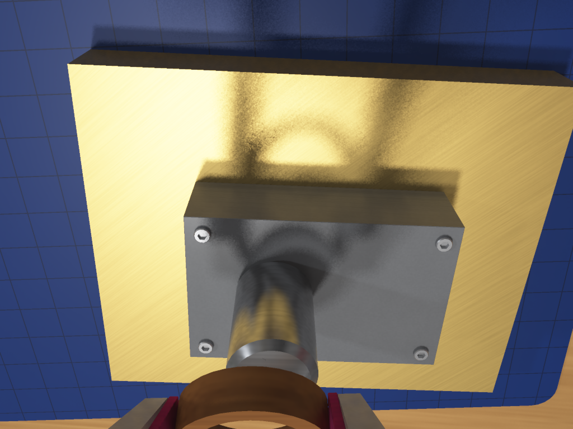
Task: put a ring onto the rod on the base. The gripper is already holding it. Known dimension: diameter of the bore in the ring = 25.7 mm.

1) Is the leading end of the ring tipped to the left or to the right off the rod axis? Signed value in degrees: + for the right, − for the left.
-1
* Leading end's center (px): [253, 404]
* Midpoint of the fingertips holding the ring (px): [253, 413]

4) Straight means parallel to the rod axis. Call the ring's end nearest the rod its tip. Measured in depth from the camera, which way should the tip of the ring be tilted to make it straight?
Away from the camera

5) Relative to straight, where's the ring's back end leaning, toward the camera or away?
It's leaning away from the camera.
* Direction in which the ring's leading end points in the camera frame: [-0.01, -0.69, 0.73]
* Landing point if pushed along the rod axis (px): [256, 365]

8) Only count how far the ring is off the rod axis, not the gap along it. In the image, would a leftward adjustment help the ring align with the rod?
No

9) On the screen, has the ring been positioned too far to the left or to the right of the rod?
It has been positioned too far to the left.
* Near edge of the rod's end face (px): [273, 350]
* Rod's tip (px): [271, 380]
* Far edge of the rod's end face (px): [270, 408]
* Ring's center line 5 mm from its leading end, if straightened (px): [252, 422]

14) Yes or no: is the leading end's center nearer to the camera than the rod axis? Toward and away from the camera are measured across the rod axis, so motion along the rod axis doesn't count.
Yes

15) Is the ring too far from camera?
No
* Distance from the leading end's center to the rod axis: 6.4 mm
